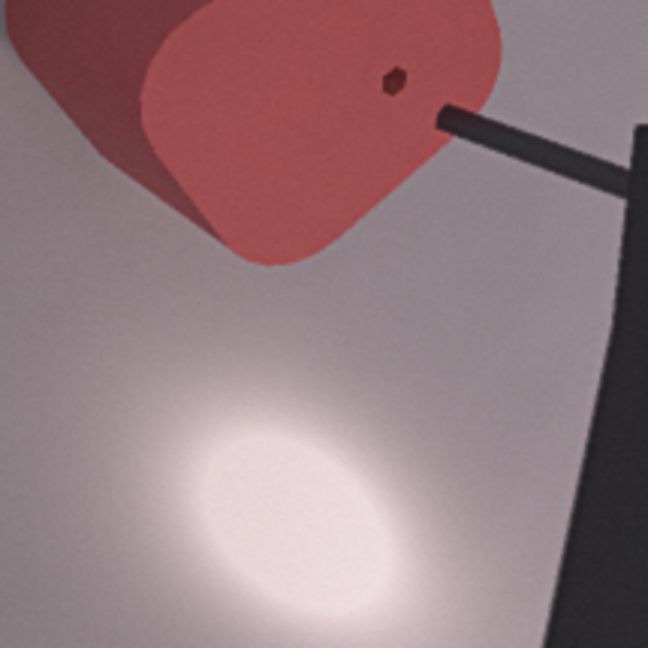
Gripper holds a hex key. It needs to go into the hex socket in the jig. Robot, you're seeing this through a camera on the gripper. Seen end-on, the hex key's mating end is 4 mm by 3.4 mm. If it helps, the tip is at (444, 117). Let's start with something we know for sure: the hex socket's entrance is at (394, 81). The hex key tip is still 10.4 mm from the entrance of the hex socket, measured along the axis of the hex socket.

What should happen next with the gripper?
Tilt the hex key's tail end 6° toward the bottom of the picture and 5° to the near side, pivoting on its tip. Move the hex key 1.1 mm toward the top of the picture. Then guide it straight in.

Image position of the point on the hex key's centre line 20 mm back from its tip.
(581, 167)

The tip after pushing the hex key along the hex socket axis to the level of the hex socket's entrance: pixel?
(387, 87)
